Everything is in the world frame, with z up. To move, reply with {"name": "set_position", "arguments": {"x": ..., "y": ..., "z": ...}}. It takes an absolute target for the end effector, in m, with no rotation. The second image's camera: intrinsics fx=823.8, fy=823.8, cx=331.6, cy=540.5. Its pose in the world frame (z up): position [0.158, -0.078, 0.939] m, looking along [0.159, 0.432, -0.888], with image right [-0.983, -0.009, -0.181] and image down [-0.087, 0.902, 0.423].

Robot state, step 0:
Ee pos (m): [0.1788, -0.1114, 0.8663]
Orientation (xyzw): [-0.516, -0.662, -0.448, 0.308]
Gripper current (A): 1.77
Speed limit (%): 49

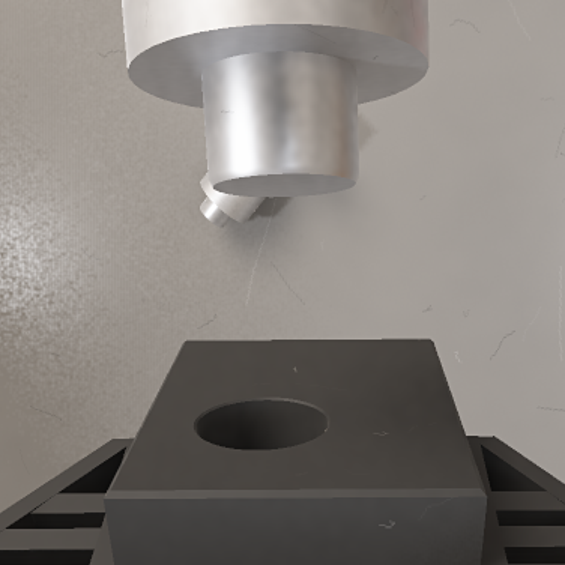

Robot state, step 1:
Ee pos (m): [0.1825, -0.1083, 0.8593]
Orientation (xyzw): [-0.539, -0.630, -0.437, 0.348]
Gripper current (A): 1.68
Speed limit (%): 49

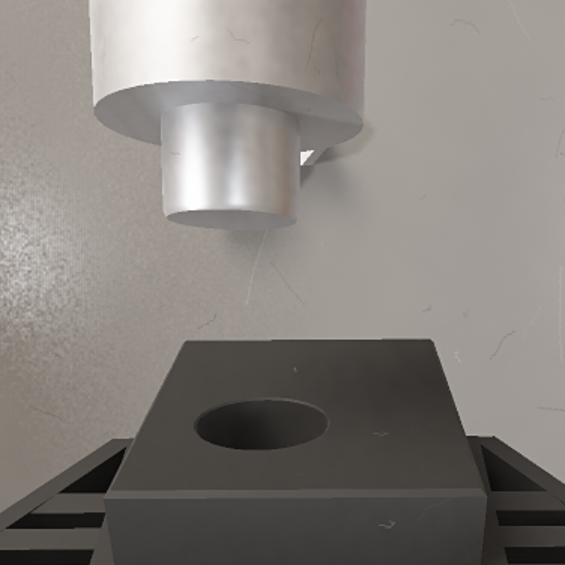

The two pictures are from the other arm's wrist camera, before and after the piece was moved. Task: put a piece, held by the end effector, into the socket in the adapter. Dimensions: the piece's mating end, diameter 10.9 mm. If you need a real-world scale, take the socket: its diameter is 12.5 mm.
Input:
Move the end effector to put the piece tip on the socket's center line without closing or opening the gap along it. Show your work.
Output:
Now at [0.1825, -0.1083, 0.8593]
Move by [-0.0010, -0.0002, -0.0022]
x: 0.1825 - 0.0010 = 0.1815
y: -0.1083 - 0.0002 = -0.1085
z: 0.8593 - 0.0022 = 0.8571
Answer: {"name": "set_position", "arguments": {"x": 0.1815, "y": -0.1085, "z": 0.8571}}
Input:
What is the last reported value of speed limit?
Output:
49%
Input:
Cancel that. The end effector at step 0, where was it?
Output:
[0.1788, -0.1114, 0.8663]
